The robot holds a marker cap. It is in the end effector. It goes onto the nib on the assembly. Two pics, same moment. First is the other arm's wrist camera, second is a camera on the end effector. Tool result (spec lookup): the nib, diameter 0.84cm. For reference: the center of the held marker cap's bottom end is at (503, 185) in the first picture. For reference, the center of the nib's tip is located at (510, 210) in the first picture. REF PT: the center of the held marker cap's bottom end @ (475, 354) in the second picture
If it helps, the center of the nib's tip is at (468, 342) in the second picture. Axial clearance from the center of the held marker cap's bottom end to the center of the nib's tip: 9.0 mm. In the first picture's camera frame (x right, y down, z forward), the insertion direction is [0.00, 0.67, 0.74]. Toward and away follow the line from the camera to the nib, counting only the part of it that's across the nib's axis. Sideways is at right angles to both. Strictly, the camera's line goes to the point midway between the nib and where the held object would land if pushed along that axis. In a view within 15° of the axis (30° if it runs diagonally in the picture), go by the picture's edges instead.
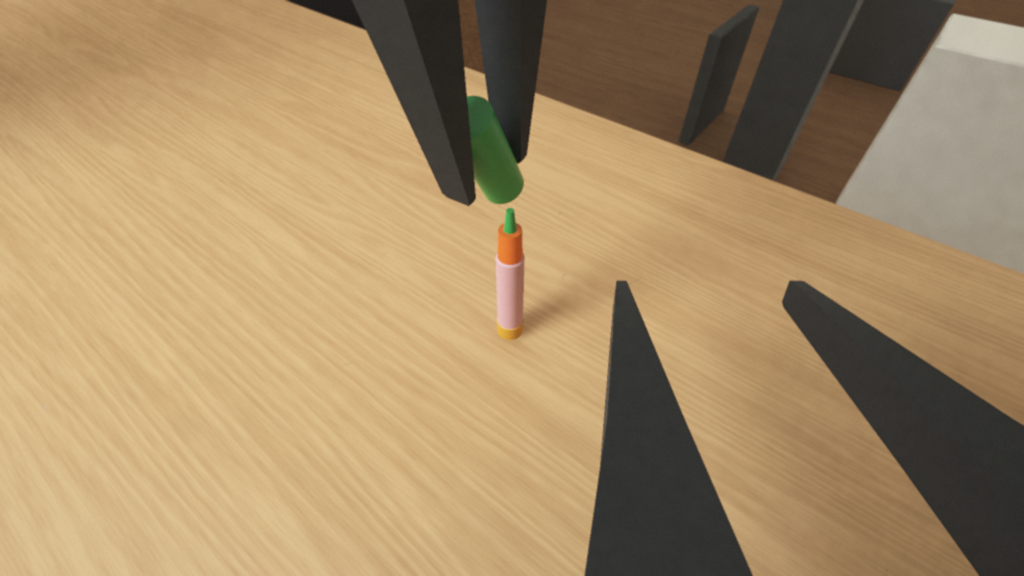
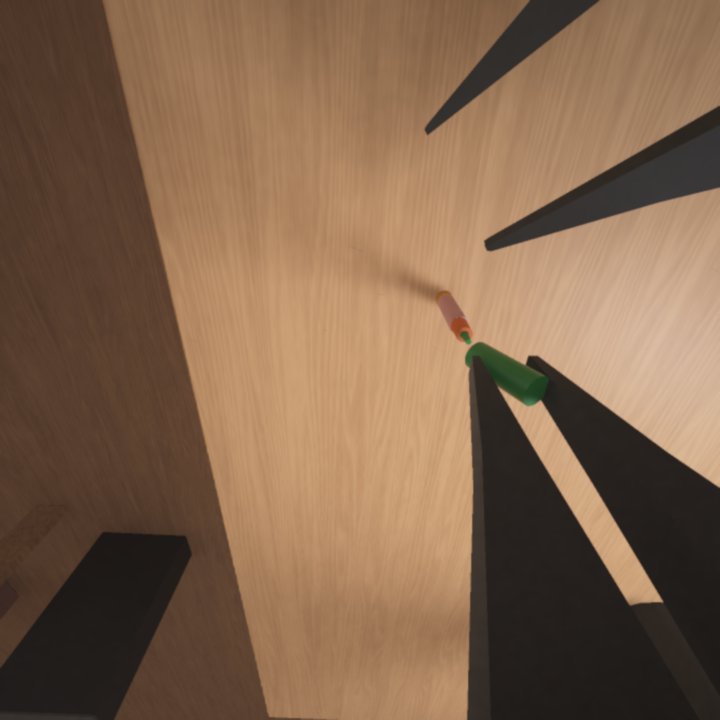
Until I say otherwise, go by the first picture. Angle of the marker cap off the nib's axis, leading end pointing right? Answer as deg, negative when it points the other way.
+15

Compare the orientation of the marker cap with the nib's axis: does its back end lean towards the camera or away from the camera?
Towards
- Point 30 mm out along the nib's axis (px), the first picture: (510, 117)
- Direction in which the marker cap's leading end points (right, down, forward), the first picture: [0.25, 0.32, 0.91]
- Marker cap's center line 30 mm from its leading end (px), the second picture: (535, 390)
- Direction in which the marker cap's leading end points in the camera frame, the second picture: [-0.44, -0.43, 0.79]
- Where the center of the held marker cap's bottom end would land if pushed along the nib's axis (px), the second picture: (470, 345)
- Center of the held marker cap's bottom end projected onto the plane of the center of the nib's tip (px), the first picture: (503, 210)

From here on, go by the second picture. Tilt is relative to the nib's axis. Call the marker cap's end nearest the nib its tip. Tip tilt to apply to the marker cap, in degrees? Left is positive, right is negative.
-22°
